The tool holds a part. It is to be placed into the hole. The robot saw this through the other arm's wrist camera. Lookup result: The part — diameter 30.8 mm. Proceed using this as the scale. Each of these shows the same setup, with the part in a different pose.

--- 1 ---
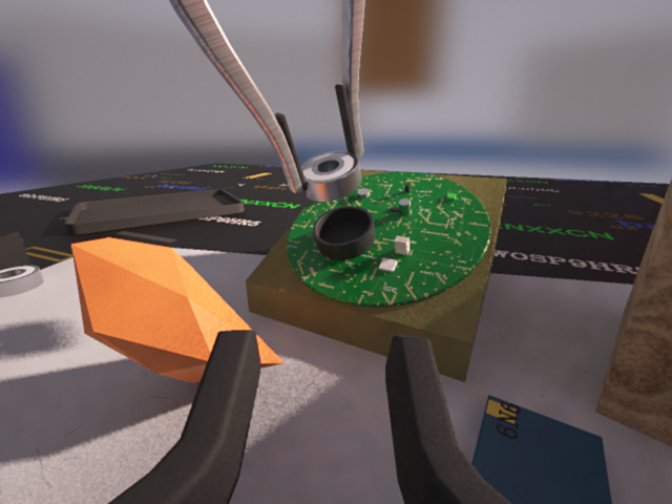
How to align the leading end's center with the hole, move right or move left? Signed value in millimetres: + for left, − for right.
0.0
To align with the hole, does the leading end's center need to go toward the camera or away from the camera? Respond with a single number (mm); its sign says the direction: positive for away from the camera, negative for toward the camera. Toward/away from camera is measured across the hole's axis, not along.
0.0
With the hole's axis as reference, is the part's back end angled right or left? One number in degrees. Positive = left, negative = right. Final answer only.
0
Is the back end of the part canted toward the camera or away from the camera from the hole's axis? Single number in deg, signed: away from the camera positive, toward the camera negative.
0
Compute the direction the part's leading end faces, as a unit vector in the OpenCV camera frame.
[0.20, 0.71, 0.67]

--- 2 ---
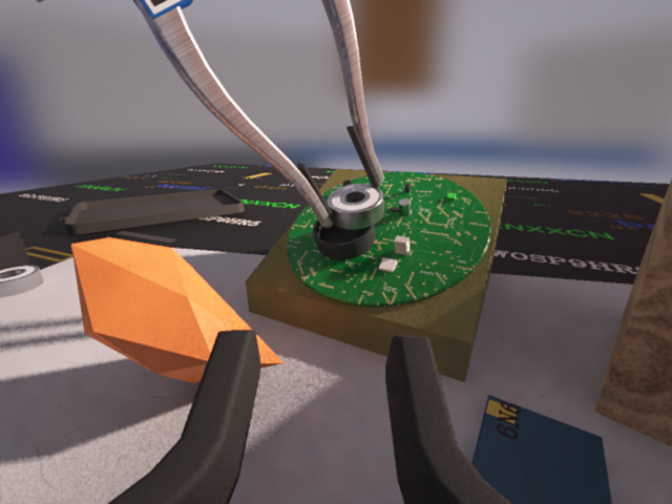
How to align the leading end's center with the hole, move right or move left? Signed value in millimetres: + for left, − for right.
+9.4
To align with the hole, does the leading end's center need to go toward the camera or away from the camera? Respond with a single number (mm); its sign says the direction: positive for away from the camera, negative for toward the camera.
-1.4
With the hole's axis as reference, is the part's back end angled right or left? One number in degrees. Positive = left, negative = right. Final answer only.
-4
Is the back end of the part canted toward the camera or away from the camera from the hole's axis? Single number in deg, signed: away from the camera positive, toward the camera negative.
+3
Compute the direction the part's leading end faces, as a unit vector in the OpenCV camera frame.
[0.14, 0.76, 0.63]

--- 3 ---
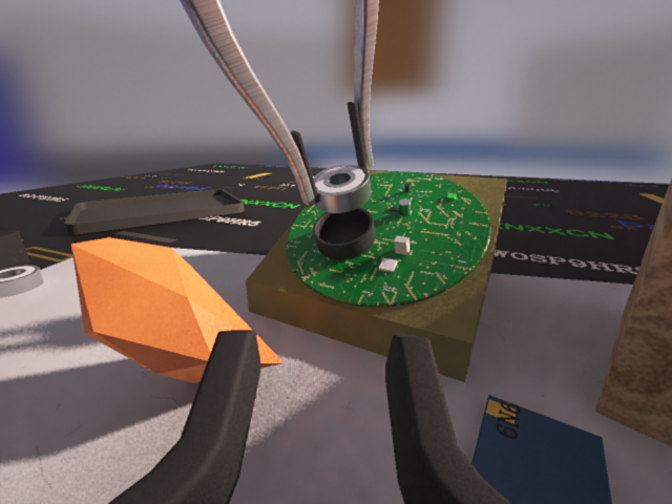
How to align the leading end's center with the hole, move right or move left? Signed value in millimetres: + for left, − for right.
+3.9
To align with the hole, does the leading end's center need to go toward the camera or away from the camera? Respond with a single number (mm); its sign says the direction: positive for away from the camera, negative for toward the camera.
-0.5
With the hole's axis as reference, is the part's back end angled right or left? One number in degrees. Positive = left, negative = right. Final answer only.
-2
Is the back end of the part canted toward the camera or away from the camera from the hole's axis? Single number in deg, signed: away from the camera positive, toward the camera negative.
+1
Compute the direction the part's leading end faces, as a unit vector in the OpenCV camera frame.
[0.18, 0.73, 0.66]

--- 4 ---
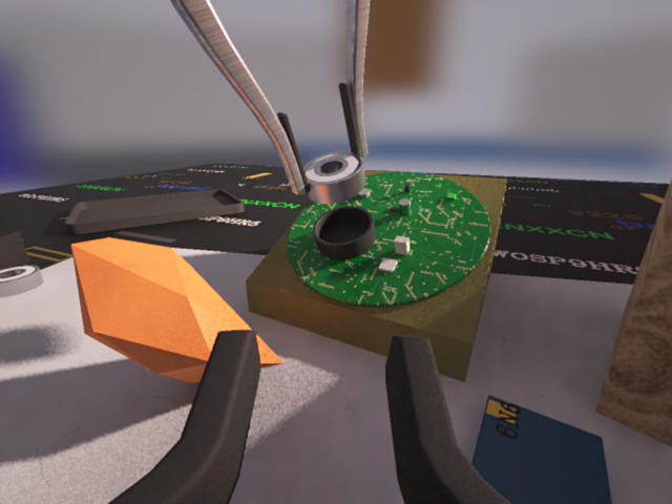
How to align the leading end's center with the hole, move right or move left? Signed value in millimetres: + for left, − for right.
+1.4
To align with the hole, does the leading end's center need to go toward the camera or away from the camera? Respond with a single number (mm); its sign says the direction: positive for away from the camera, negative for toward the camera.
+4.5
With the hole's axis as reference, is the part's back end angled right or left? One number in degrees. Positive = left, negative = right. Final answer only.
0
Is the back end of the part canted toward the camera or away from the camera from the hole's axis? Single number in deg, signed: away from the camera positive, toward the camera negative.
0
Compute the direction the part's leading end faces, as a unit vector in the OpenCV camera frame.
[0.20, 0.71, 0.67]

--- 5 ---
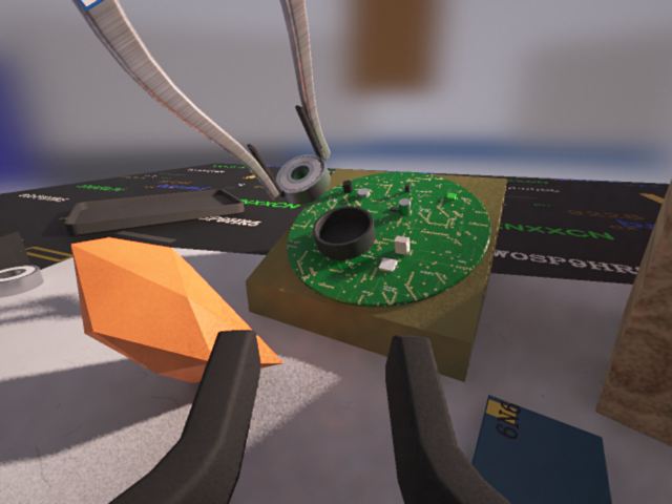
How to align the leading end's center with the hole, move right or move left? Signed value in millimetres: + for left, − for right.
-14.1
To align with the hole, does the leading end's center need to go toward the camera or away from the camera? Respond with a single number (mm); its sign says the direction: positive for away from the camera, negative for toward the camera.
-28.2
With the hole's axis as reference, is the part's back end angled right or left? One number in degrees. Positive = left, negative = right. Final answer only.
+8
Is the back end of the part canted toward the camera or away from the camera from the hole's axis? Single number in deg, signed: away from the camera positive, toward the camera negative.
-11
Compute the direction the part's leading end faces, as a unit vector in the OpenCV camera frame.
[0.30, 0.53, 0.79]

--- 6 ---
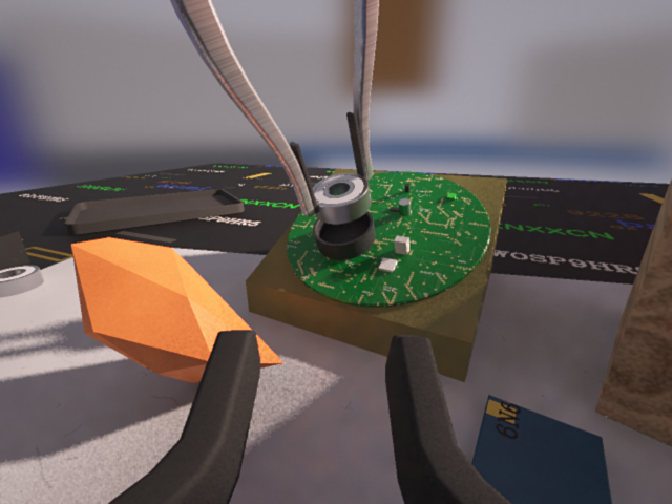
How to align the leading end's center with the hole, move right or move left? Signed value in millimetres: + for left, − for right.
+2.6
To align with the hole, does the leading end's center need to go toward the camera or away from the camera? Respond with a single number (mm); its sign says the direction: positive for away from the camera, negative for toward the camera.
+3.9
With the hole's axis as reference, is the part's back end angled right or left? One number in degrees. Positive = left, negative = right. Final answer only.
0
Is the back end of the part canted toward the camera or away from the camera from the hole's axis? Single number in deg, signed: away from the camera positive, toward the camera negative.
0
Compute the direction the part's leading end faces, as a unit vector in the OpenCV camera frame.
[0.20, 0.71, 0.67]

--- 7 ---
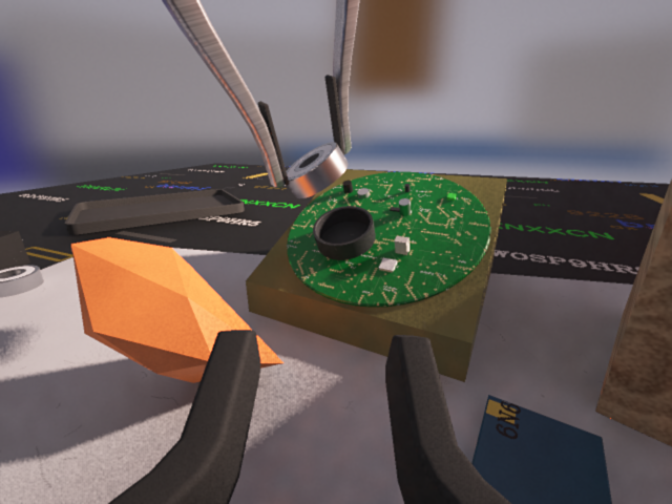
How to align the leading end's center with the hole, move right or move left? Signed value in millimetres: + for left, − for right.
-5.0
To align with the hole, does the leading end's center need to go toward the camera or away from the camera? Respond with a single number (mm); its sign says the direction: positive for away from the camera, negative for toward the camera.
+4.5
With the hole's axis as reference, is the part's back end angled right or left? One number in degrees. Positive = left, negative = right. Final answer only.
+18
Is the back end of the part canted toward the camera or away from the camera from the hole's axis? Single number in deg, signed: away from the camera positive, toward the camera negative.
+10
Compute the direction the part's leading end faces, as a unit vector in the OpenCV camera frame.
[0.51, 0.70, 0.50]
